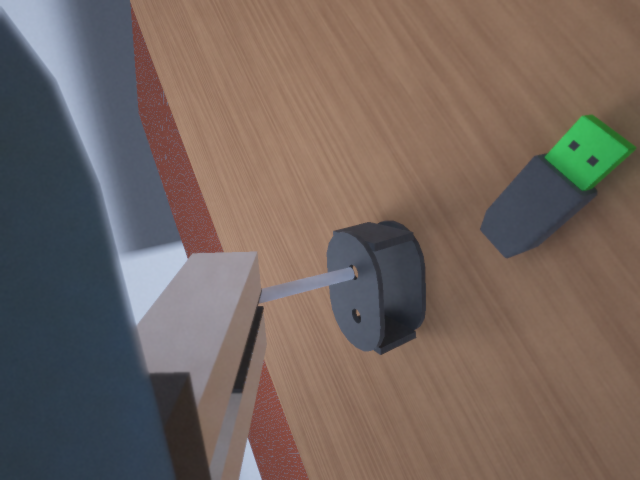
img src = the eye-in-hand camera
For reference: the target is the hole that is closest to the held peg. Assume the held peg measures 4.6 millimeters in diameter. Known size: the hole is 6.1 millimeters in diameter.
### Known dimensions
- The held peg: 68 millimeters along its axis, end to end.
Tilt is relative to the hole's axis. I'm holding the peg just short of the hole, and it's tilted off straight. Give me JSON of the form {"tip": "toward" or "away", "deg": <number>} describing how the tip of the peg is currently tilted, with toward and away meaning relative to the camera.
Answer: {"tip": "away", "deg": 2}
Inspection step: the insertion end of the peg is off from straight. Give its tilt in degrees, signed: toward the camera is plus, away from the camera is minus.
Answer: -2°
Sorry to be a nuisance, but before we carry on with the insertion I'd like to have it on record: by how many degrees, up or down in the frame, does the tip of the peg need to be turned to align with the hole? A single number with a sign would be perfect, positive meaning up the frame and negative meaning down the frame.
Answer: +3°
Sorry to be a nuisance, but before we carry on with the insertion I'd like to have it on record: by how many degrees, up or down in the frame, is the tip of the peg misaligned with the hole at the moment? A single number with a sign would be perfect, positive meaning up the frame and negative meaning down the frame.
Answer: -3°
